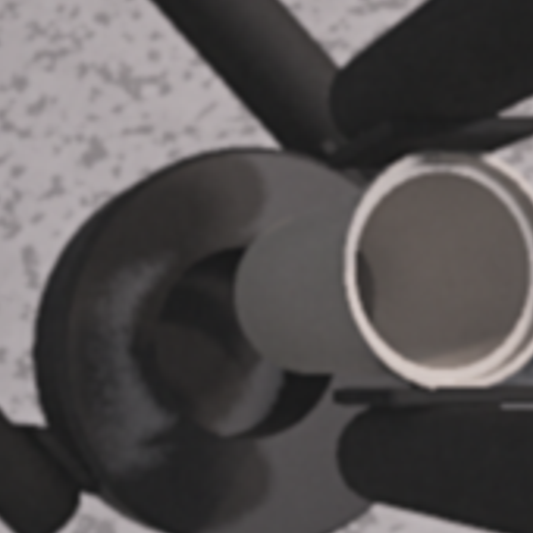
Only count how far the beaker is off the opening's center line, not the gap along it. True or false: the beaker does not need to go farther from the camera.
True
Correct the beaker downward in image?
Yes
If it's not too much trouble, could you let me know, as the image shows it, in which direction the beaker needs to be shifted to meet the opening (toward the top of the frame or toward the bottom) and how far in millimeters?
Toward the bottom of the frame, 6 mm
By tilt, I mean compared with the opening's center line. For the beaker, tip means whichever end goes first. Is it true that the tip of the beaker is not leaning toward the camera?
No
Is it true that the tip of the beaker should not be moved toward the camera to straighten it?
Yes
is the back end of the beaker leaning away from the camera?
yes
